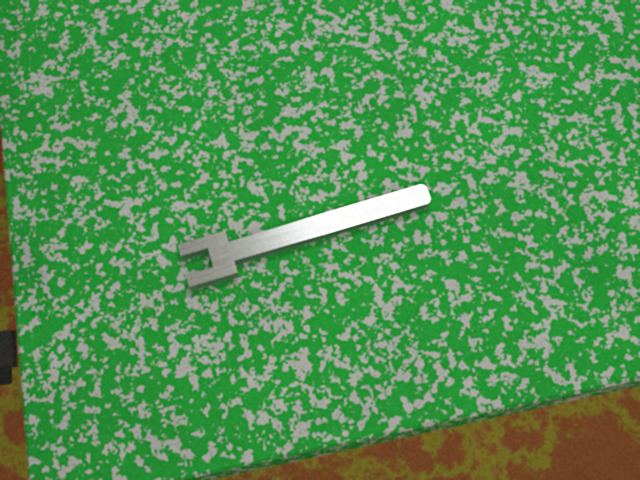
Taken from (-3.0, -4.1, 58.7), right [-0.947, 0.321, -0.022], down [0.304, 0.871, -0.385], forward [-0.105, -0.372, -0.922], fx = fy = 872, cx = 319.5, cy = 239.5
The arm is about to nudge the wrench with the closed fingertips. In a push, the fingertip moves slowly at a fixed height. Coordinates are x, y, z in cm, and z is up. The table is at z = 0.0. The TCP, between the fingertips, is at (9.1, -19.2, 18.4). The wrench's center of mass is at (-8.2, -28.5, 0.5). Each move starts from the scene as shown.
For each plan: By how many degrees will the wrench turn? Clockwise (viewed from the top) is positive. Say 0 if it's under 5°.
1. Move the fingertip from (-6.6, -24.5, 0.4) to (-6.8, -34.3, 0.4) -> 36
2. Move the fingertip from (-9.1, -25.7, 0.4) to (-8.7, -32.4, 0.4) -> -31
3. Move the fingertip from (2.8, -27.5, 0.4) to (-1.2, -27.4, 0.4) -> 0
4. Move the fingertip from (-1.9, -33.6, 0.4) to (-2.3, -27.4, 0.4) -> -21
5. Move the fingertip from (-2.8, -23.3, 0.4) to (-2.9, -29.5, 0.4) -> 18
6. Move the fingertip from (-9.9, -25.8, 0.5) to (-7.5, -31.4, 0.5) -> -20
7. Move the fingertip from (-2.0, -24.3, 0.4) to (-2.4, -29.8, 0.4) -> 19
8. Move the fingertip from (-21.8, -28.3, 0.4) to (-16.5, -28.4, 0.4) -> 0
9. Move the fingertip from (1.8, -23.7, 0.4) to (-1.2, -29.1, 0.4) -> 13
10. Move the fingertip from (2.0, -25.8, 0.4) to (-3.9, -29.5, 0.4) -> 17
